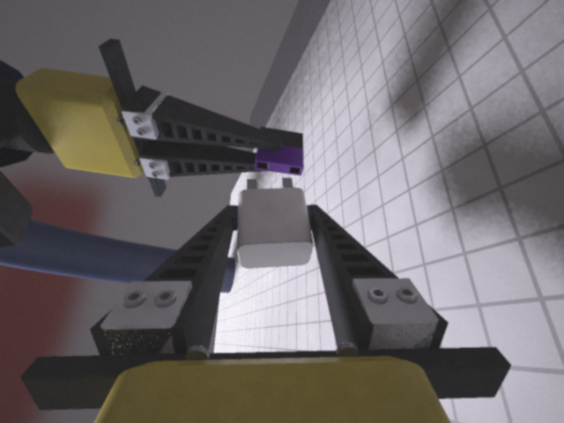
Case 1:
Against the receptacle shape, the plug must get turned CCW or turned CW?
CW

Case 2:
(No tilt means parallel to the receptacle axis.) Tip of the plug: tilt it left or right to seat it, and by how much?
Right by 7°

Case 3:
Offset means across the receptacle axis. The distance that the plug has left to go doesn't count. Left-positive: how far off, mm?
5.6 mm

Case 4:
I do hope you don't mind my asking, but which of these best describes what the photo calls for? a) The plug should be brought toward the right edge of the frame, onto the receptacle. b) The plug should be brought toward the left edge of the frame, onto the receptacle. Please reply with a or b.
a

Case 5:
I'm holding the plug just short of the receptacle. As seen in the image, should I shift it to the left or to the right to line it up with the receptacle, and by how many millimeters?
To the right, 5.6 mm
